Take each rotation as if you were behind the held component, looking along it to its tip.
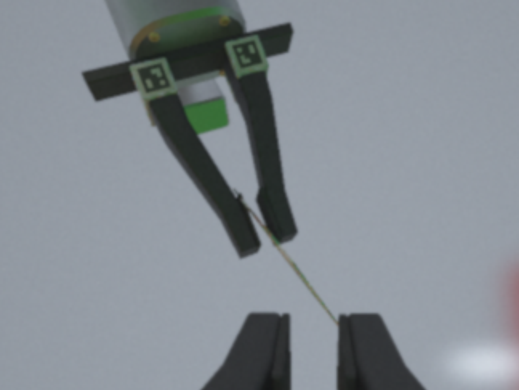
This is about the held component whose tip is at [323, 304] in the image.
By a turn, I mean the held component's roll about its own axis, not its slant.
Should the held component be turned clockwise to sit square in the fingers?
no
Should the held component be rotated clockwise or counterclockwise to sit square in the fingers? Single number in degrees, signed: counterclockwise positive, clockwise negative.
19.8
